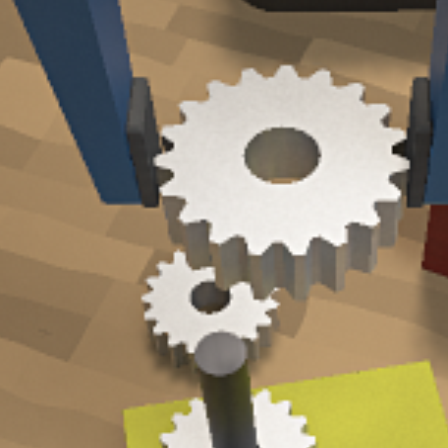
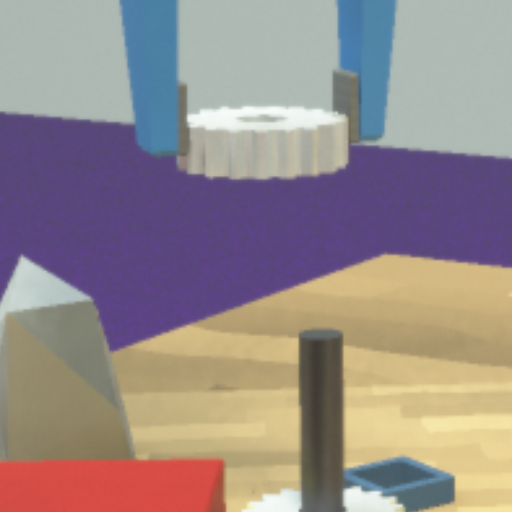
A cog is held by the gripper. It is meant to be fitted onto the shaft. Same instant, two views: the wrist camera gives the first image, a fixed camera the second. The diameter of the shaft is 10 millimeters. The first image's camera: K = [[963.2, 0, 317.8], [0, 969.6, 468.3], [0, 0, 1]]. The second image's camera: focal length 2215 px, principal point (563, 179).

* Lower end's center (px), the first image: (284, 204)
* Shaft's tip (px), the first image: (220, 352)
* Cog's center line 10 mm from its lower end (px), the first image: (282, 156)
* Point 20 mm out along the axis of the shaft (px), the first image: (210, 287)
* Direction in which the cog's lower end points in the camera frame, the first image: [0.00, 0.46, 0.89]
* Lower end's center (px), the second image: (262, 164)
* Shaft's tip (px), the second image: (320, 333)
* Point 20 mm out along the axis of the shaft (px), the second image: (319, 247)
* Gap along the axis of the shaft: 39.7 mm
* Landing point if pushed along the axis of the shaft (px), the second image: (265, 340)
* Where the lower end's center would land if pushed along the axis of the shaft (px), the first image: (290, 350)

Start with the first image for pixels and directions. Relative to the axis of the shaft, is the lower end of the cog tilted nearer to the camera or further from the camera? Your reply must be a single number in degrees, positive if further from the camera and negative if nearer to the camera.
0

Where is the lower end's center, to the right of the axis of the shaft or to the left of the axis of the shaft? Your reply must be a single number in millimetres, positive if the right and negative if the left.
13.4

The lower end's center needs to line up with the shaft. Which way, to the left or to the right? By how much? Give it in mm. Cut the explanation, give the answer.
Left, 13.4 mm
